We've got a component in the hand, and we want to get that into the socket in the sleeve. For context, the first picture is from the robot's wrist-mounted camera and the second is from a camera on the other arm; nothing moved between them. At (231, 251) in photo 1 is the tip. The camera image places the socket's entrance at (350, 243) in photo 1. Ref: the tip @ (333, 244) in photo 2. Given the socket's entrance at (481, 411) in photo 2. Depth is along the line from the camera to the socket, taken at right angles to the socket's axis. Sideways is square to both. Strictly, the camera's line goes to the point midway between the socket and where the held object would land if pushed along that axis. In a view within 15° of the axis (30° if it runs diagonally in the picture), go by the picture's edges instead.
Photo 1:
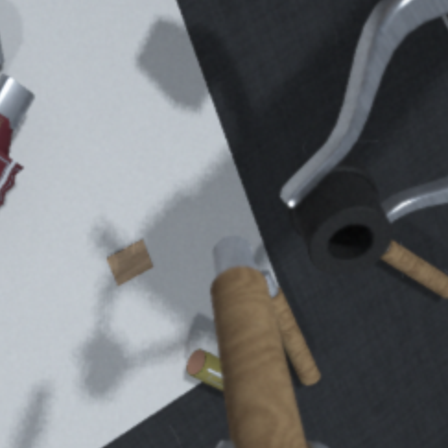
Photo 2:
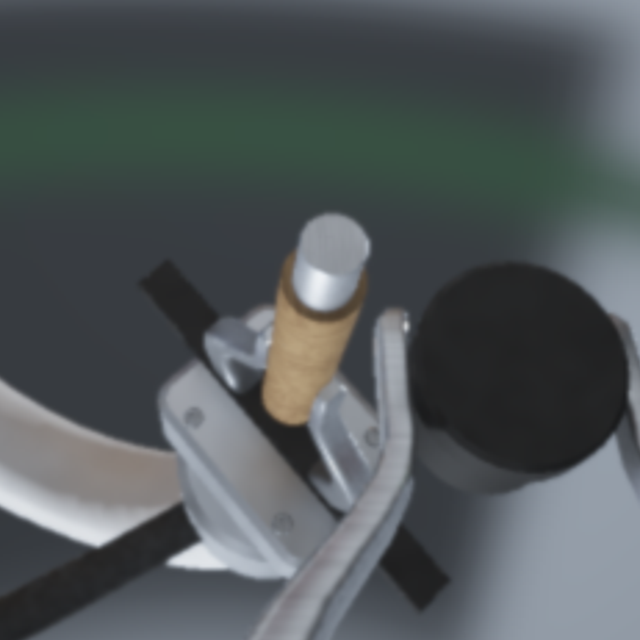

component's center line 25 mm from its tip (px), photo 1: (243, 315)
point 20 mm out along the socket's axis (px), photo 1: (373, 293)
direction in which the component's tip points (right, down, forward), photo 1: [0.01, -0.69, 0.72]
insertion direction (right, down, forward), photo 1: [-0.03, -0.69, 0.72]
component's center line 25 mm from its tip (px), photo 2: (318, 299)
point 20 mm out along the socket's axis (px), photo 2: (455, 444)
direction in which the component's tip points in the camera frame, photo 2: [0.06, -0.46, -0.88]
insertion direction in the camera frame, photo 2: [0.03, -0.48, -0.87]
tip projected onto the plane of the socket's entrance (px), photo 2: (334, 243)
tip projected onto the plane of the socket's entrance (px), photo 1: (231, 250)
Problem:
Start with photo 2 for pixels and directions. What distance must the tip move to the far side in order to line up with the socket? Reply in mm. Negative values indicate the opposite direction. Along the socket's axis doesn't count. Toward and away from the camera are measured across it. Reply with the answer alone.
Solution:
-13.8
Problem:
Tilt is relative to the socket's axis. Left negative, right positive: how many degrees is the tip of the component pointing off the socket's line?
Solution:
2.1°
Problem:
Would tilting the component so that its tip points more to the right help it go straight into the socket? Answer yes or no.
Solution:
no
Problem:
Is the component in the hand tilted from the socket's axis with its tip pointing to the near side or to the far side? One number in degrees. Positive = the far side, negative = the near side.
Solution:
-0.5
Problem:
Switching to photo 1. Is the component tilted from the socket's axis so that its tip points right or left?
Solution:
right
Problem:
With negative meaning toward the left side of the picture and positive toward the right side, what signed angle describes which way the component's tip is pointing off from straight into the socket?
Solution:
+1.7°
